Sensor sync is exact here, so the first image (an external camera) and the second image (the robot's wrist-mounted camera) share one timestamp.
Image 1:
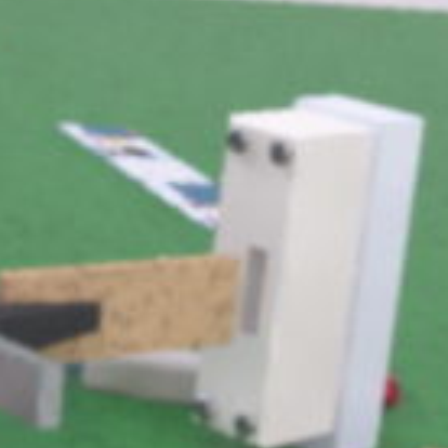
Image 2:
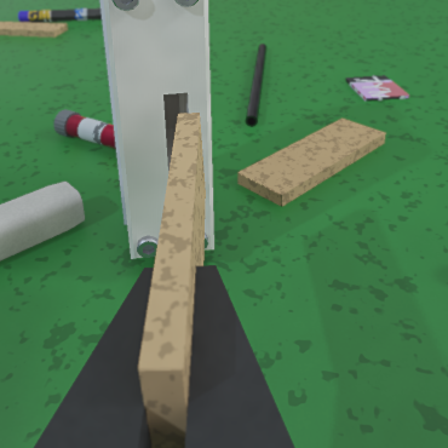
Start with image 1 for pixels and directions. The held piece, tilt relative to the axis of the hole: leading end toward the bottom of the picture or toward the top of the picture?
down
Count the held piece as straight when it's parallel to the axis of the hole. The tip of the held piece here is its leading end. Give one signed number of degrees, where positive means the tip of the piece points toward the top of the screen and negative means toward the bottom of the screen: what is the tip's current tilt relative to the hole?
-3
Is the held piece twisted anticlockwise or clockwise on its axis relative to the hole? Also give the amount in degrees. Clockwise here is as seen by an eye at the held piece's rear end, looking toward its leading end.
anticlockwise, 2 degrees
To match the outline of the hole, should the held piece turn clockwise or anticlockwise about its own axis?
clockwise
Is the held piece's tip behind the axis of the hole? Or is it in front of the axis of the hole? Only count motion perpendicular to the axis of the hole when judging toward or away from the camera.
in front
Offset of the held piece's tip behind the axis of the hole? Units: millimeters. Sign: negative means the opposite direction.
-2.3
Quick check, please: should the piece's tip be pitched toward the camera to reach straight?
No
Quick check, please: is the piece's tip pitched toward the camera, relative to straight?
Yes
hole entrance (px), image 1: (253, 291)
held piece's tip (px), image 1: (230, 298)
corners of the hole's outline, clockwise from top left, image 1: (249, 244), (268, 250), (256, 338), (238, 331)
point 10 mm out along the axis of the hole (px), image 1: (228, 295)
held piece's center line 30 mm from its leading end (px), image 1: (138, 307)
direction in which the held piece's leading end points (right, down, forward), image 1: [0.77, -0.07, 0.64]
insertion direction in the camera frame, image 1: [0.65, -0.11, 0.75]
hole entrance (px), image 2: (177, 134)
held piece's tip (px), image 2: (192, 153)
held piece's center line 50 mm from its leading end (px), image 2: (180, 301)
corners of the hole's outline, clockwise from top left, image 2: (163, 94), (187, 92), (191, 171), (168, 173)
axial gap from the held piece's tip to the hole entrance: 11.8 mm
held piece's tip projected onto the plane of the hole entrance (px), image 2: (186, 133)
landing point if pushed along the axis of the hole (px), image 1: (260, 293)
